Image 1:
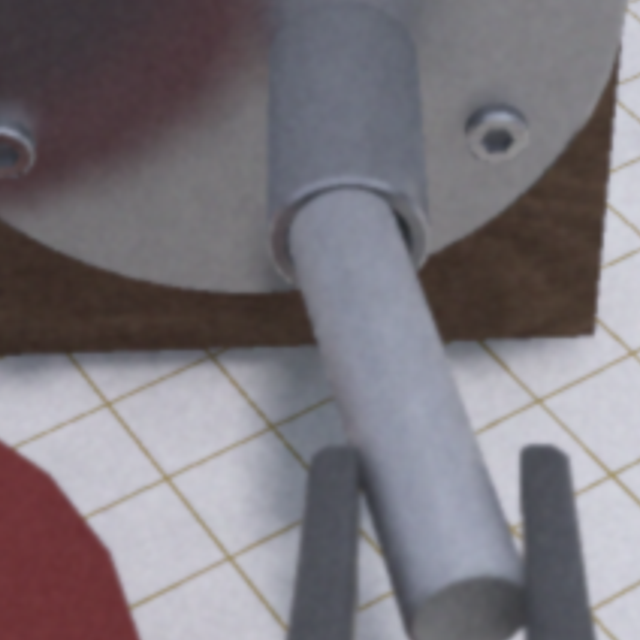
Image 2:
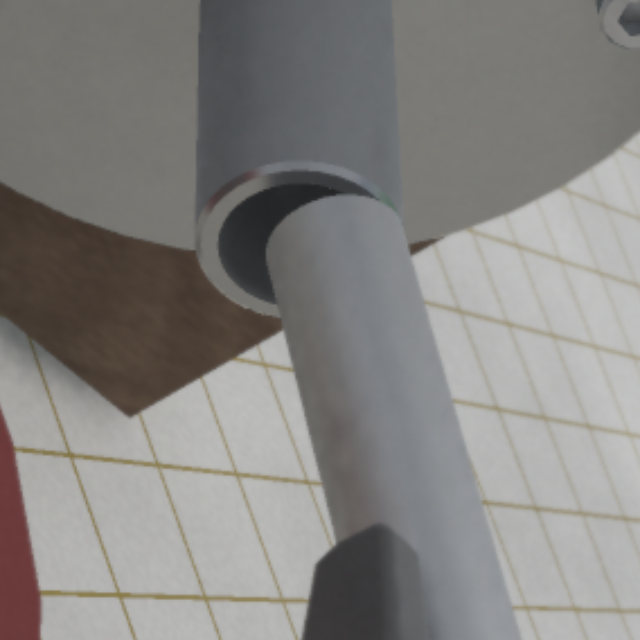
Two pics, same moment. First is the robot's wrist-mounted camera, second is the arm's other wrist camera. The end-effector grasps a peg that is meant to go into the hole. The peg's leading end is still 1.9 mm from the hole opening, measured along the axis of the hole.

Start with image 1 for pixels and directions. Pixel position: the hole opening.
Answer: (348, 243)
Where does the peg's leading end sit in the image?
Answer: (341, 231)
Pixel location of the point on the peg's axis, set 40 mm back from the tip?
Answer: (462, 591)
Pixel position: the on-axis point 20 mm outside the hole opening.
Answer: (354, 424)
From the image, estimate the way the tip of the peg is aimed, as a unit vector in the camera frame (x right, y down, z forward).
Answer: [-0.23, -0.69, 0.69]
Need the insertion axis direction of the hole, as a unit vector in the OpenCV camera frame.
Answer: [-0.05, -0.76, 0.64]
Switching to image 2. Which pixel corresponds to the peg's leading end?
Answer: (333, 239)
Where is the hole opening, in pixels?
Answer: (300, 247)
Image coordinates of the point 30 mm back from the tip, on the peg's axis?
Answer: (439, 636)
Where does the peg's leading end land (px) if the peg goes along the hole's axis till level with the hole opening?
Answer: (332, 219)
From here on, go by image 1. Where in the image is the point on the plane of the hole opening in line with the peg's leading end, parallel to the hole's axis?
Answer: (340, 215)
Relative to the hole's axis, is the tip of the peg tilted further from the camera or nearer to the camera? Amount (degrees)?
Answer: further, 5°
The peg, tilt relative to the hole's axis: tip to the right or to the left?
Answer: left
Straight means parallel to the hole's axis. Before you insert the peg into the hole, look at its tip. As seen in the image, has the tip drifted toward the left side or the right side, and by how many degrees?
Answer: The left side, 10 degrees
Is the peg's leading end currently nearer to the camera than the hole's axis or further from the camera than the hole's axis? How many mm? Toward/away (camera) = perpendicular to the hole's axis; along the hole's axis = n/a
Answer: nearer, 3.0 mm
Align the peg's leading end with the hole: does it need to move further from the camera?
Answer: yes
